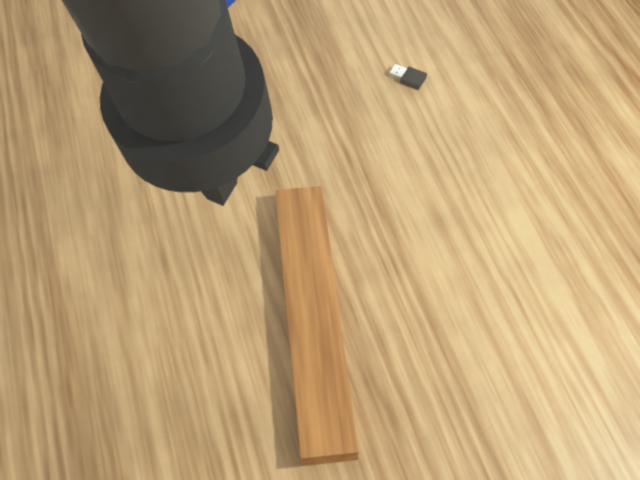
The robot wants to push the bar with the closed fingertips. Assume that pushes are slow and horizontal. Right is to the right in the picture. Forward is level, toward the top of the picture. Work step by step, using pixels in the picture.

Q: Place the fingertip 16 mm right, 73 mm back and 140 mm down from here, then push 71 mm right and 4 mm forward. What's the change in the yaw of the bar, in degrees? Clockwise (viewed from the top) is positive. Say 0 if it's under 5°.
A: Center of mass: (312, 312)
Path: (261, 401) to (365, 395)
Looking along the push, its line passes 66 mm right of the center of mass.
Pushing on the right turns it counterclockwise.
Answer: -25
